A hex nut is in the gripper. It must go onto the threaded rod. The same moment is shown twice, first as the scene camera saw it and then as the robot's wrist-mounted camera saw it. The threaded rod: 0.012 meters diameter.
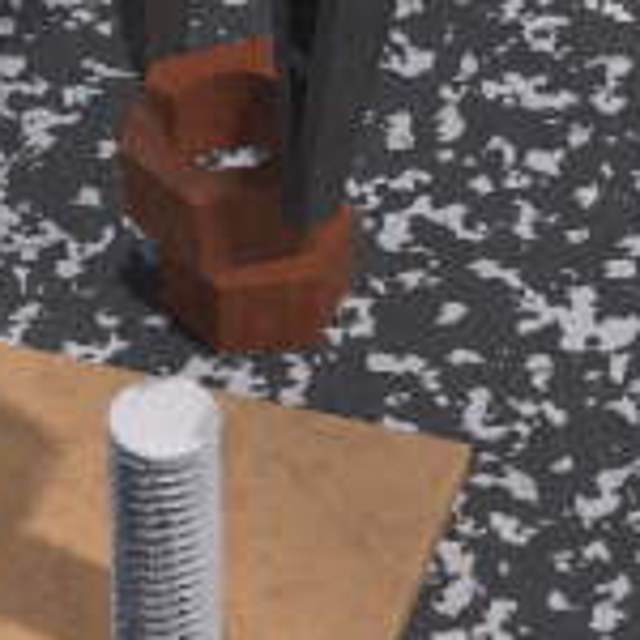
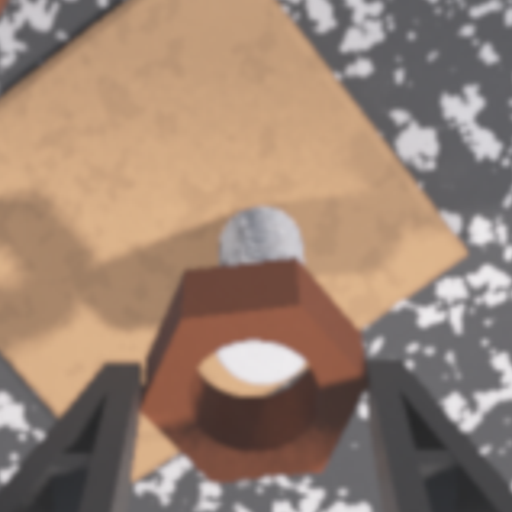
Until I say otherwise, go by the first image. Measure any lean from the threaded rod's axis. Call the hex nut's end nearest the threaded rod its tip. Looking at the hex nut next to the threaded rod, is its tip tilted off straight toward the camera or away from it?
Its tip is tilted off away from the camera.
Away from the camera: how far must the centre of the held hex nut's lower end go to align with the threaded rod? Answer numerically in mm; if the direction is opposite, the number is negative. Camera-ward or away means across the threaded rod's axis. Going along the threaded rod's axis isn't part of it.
-6.8
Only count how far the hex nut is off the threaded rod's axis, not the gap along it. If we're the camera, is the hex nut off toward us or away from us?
away from us
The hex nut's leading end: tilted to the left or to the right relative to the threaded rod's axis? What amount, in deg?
4.8 deg right
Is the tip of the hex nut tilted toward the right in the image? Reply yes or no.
yes
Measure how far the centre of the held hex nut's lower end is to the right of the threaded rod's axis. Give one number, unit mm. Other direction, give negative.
7.6
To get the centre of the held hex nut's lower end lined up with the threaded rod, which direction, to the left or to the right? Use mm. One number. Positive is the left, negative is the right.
7.6
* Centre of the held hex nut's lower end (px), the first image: [238, 195]
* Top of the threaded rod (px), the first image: [163, 415]
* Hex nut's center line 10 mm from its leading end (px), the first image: [230, 121]
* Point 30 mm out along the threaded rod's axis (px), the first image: [160, 186]
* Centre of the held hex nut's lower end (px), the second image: [252, 344]
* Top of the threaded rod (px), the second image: [263, 342]
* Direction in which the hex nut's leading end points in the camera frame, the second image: [-0.02, -0.29, 0.96]
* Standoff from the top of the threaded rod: 22.5 mm
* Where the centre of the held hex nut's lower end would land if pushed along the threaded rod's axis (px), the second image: [252, 263]
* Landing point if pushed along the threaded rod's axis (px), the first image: [238, 365]
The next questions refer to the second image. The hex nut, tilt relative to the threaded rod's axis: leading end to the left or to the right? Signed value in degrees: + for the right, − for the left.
-0.5
